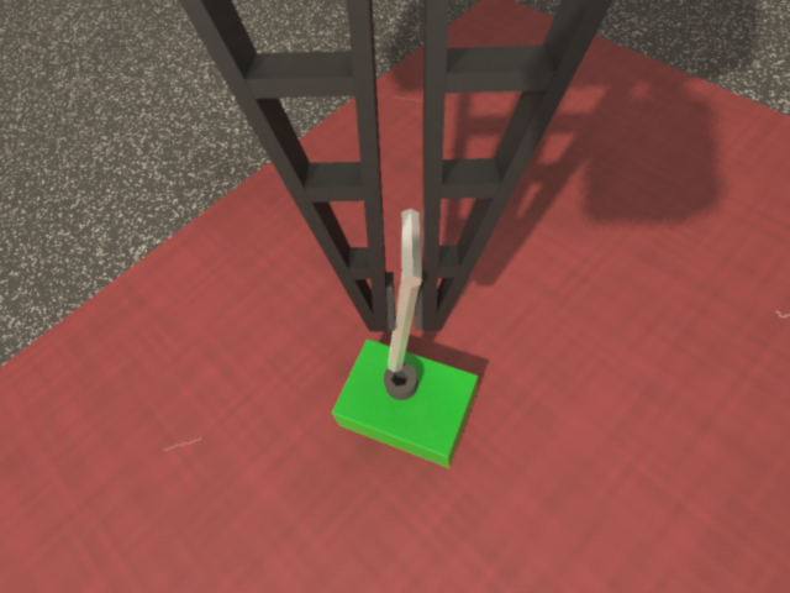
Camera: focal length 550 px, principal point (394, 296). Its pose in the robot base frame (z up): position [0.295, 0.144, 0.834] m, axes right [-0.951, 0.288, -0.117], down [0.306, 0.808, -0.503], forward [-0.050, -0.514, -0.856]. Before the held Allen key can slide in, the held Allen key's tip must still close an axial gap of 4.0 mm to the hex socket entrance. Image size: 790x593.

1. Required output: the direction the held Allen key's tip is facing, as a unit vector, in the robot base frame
[0.20, -0.02, -0.98]
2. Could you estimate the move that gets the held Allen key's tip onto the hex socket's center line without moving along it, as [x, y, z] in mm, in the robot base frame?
[-0.3, 2.4, 0.0]
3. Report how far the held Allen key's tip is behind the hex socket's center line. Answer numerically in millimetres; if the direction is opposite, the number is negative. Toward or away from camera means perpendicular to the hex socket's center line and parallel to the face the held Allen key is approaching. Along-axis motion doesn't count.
2
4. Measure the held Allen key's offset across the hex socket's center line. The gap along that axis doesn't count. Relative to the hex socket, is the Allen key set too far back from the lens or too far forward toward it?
Too far back from the lens, 2 mm.
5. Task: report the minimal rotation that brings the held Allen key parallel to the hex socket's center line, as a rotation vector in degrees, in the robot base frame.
[1, 11, 0]
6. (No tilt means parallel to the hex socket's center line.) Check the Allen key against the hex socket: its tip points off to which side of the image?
Left
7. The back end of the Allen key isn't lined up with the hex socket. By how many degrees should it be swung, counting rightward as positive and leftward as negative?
-11°
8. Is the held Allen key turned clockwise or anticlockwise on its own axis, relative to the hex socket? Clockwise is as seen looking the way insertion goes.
anticlockwise
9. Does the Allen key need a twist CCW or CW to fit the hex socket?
It needs a 23° twist CW.
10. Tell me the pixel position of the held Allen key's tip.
(394, 365)
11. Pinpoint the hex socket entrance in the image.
(399, 377)
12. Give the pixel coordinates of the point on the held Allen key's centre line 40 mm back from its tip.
(408, 289)
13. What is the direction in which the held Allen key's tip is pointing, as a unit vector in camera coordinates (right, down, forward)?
[-0.08, 0.53, 0.84]
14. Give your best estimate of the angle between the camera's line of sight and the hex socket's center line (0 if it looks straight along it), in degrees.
23°
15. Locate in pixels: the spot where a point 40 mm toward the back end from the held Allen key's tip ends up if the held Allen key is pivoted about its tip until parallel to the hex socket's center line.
(373, 294)
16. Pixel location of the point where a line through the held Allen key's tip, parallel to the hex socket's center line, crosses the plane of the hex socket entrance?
(396, 371)
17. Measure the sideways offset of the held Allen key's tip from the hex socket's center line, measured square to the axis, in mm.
2 mm
